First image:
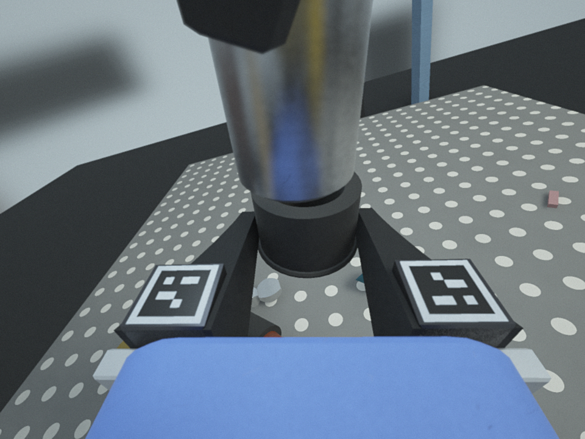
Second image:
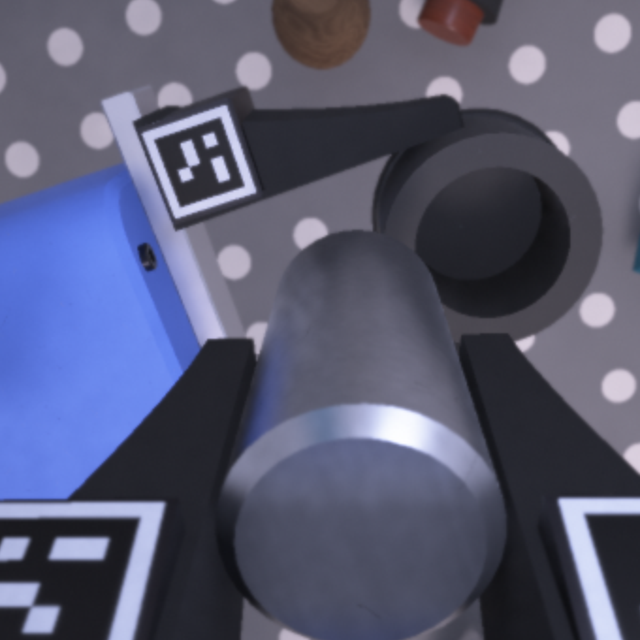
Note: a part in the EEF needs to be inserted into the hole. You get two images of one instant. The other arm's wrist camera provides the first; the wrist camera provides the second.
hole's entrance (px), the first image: (305, 183)
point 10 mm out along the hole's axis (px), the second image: (502, 261)
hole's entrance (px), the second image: (492, 245)
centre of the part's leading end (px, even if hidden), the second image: (356, 306)
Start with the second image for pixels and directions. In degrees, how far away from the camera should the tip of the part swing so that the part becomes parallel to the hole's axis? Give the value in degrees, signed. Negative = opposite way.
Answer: 0
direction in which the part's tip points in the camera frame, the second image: [0.04, -0.41, 0.91]
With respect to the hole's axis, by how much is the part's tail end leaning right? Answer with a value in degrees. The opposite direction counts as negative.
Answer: 0
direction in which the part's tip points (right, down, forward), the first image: [0.06, 0.76, 0.65]
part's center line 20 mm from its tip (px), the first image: (290, 77)
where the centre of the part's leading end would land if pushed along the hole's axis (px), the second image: (355, 273)
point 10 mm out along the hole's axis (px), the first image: (304, 156)
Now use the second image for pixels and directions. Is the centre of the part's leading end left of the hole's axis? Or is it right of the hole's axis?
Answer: left
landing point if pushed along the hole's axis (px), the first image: (299, 231)
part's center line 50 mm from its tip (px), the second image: (358, 467)
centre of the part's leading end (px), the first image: (296, 174)
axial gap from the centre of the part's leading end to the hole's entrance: 18.0 mm
